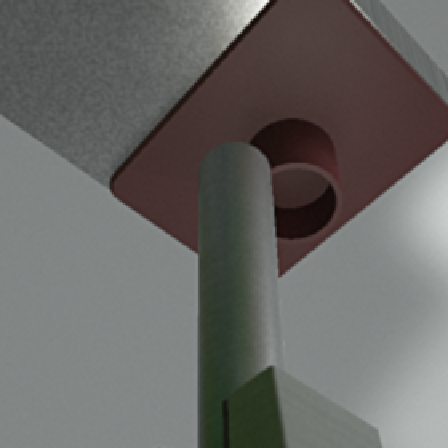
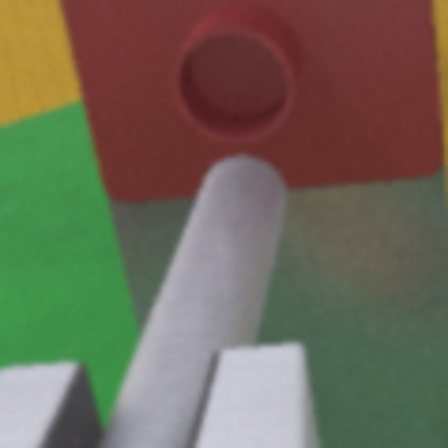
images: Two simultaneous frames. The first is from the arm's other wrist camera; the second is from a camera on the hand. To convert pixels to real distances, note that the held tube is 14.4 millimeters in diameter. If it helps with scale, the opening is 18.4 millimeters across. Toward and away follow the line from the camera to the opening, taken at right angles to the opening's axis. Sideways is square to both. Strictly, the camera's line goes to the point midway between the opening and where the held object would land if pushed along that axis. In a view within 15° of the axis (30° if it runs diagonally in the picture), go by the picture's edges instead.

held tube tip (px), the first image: [234, 174]
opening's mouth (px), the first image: [294, 205]
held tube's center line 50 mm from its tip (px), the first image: [241, 362]
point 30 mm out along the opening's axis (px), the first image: [304, 303]
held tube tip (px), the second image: [245, 195]
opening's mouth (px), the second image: [233, 86]
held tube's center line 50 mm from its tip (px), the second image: [196, 353]
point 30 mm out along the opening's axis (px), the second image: [204, 153]
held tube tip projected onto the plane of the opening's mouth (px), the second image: [249, 181]
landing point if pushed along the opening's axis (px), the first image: [233, 156]

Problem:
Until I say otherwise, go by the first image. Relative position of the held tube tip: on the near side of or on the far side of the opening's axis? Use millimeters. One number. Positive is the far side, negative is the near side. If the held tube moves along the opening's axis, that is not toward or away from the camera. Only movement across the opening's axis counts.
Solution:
-13.1

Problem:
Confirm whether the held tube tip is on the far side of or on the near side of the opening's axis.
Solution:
near side

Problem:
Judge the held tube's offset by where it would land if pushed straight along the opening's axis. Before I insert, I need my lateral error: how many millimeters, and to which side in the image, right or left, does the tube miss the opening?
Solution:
12.0 mm, left

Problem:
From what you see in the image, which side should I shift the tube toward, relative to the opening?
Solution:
The right

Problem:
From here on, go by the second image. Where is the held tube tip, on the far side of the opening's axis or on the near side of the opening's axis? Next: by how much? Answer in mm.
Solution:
far side, 15.7 mm

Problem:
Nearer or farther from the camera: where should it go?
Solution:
nearer
